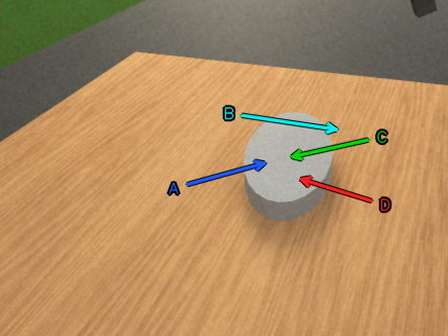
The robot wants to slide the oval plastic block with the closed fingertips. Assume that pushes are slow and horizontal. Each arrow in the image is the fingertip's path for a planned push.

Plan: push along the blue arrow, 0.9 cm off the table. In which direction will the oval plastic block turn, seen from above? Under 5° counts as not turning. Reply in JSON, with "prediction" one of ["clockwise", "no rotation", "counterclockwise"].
{"prediction": "no rotation"}

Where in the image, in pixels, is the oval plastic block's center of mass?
[288, 159]

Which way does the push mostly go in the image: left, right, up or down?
right

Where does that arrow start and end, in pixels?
From [187, 184] to [264, 163]
